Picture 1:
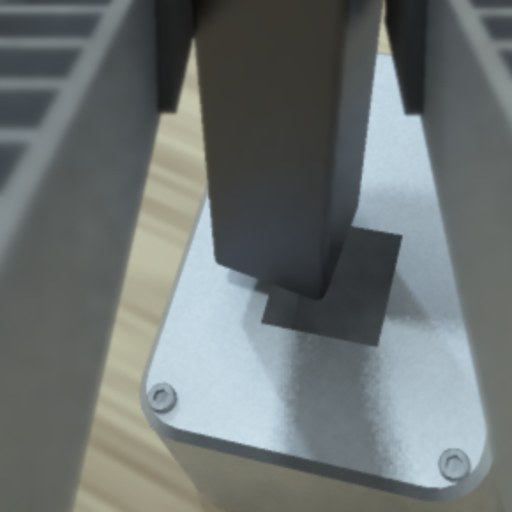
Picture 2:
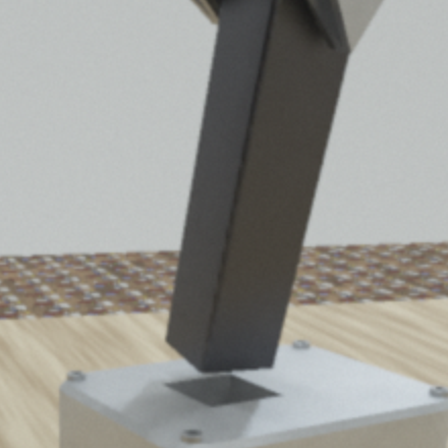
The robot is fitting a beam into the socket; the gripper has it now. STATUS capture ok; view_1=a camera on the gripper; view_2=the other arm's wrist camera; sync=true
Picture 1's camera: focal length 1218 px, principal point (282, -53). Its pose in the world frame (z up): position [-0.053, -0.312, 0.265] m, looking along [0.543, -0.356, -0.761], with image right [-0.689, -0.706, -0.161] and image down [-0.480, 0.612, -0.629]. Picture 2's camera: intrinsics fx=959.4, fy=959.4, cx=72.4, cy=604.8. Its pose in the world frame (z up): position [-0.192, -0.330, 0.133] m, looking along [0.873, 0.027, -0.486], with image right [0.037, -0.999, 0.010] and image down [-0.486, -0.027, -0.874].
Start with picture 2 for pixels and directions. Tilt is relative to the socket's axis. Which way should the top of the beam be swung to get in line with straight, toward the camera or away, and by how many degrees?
Away from the camera, 7°
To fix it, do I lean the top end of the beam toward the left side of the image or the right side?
Left side
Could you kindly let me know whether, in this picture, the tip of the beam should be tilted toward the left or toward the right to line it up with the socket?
The tip should be tilted toward the right.
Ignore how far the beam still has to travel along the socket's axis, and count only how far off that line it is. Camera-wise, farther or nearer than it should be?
Farther
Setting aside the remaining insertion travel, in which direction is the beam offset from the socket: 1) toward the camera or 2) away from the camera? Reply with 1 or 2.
2
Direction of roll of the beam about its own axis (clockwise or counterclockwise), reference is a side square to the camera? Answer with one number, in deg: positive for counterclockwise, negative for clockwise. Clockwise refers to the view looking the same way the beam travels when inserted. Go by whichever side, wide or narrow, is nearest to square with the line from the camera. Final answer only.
34
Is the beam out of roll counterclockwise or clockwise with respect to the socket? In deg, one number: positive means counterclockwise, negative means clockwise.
-6
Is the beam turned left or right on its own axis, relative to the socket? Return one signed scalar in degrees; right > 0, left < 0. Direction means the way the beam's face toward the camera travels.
-6
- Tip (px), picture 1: (287, 230)
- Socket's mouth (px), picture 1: (332, 278)
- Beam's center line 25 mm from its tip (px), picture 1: (288, 161)
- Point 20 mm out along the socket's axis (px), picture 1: (316, 225)
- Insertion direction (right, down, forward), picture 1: [0.16, 0.63, 0.76]
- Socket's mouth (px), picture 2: (221, 389)
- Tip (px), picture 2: (218, 354)
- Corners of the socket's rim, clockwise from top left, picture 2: (160, 383), (230, 373), (284, 395), (211, 407)
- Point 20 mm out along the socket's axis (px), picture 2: (229, 300)
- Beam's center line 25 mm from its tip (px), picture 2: (240, 247)
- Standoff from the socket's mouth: 6 mm
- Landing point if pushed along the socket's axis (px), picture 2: (216, 377)
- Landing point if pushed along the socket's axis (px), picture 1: (292, 245)
